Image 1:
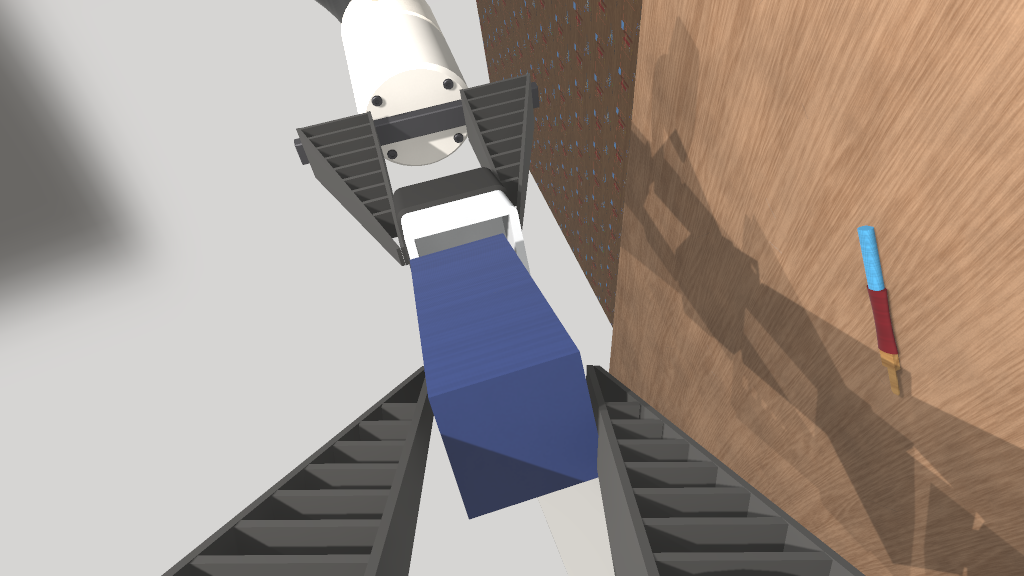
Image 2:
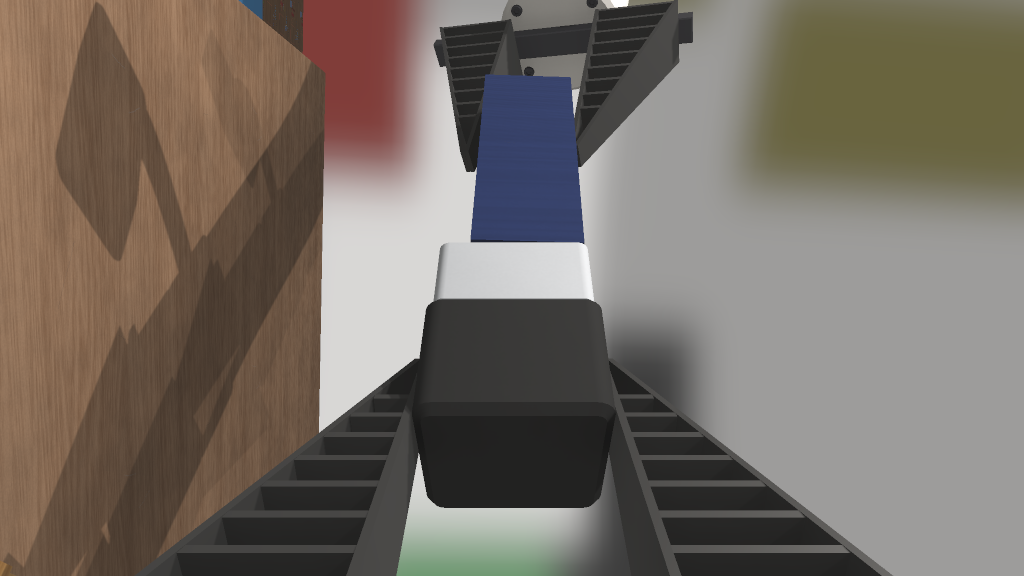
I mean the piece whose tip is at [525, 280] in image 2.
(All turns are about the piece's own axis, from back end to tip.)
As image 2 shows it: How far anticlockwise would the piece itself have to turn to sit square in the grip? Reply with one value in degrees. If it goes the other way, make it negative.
13
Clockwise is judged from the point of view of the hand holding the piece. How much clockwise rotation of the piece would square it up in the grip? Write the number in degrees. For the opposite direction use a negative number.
13
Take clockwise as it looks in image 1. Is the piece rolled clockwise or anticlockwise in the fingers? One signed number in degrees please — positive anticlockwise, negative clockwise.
13
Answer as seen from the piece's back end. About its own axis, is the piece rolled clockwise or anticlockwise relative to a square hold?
Anticlockwise
